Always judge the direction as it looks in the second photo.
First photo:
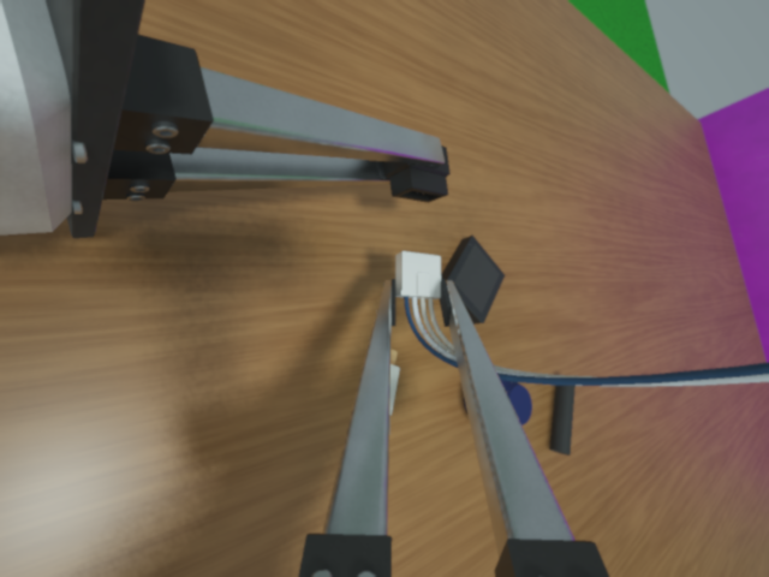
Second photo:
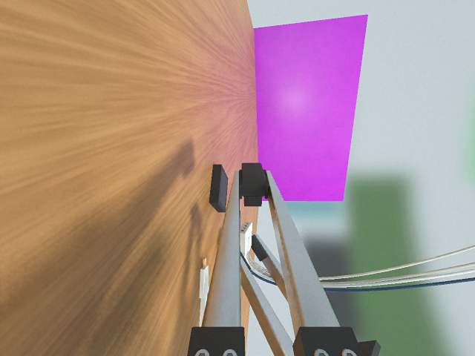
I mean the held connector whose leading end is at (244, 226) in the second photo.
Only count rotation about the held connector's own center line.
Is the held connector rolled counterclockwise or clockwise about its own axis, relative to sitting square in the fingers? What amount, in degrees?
counterclockwise, 25°
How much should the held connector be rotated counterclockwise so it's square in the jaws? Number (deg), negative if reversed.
-25
